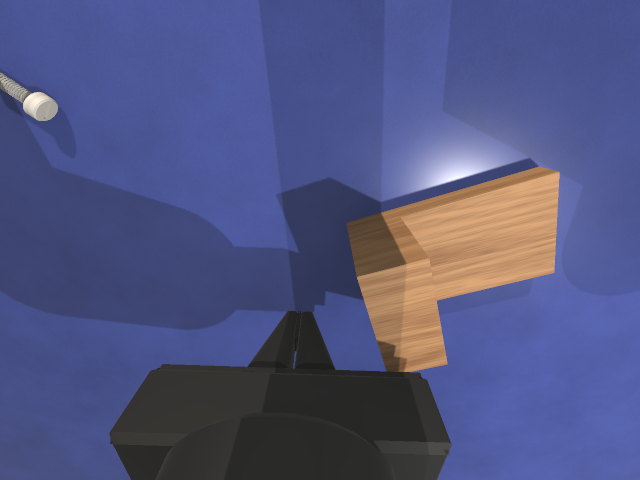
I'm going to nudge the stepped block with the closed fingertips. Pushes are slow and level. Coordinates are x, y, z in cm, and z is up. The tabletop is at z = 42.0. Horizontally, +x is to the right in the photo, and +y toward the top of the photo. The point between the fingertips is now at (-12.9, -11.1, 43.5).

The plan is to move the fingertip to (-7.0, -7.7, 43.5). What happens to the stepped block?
It slides along with almost no turn.
